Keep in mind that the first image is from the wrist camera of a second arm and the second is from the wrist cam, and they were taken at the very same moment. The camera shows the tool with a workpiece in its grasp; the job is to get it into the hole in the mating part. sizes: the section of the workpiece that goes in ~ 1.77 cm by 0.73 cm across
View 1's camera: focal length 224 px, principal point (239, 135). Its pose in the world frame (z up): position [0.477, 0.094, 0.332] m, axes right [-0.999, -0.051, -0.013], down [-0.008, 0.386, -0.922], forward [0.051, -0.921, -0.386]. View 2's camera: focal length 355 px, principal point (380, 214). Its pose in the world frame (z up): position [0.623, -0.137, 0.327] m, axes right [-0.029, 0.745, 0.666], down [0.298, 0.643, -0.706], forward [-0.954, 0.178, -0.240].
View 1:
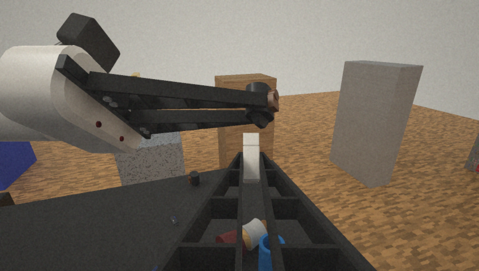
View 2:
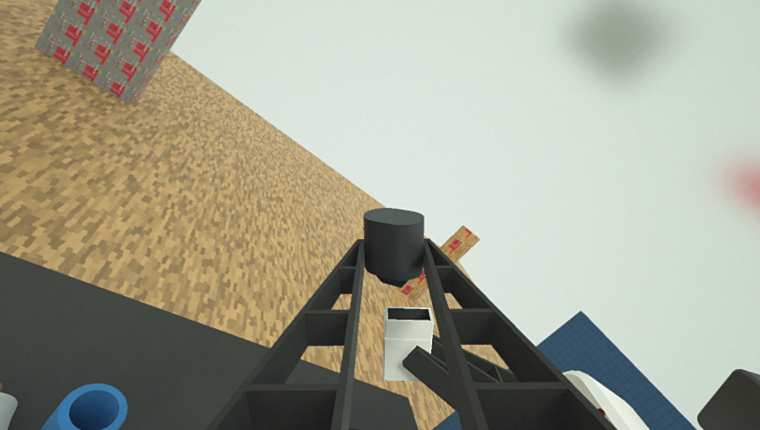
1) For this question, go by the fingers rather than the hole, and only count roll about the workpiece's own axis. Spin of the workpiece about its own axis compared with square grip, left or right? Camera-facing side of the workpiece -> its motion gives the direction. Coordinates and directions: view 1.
Left
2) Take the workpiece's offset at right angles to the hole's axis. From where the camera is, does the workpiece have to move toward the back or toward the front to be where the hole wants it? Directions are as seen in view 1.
front
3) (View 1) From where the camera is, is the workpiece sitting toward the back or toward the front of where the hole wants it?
back
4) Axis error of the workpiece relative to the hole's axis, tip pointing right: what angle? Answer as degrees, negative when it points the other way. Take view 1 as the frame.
0
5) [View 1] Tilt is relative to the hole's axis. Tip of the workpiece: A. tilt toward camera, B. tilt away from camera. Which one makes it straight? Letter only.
B
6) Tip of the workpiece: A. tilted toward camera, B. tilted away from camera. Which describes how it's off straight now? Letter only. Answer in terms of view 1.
A
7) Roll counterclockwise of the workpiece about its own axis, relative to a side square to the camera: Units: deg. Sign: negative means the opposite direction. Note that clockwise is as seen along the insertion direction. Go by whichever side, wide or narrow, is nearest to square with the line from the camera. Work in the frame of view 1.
-25
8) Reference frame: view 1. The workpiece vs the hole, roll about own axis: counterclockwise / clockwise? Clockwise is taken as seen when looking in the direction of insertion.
Clockwise
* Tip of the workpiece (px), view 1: (260, 126)
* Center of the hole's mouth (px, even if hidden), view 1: (250, 137)
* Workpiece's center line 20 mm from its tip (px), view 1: (259, 105)
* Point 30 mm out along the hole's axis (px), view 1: (250, 102)
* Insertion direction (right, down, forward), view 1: [-0.01, 0.95, -0.30]
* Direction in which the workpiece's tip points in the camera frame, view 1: [-0.01, 0.94, -0.34]
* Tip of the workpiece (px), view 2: (393, 283)
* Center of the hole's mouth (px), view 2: (408, 314)
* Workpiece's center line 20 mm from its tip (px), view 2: (393, 245)
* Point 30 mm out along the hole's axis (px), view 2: (412, 255)
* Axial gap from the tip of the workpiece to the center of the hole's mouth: 11.4 mm
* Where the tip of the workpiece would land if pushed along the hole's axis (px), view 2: (392, 304)
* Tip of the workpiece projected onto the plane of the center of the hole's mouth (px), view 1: (260, 139)
